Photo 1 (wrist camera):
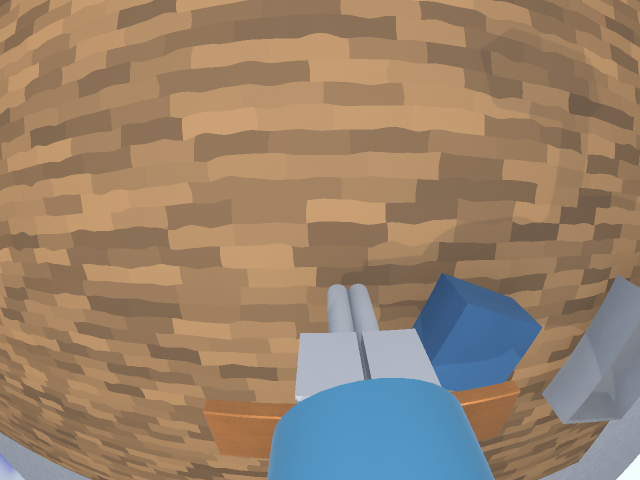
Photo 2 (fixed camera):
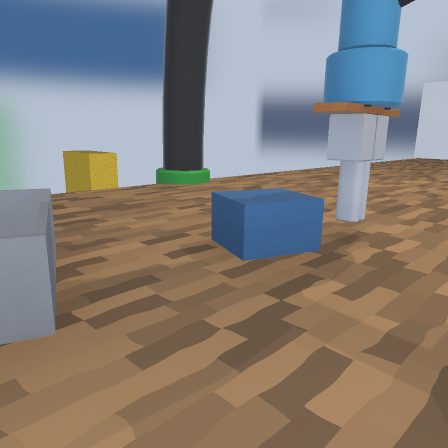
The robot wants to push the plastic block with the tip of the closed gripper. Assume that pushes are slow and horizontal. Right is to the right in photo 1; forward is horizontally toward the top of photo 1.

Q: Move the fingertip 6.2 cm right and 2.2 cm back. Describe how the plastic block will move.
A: It slides along with almost no turn.
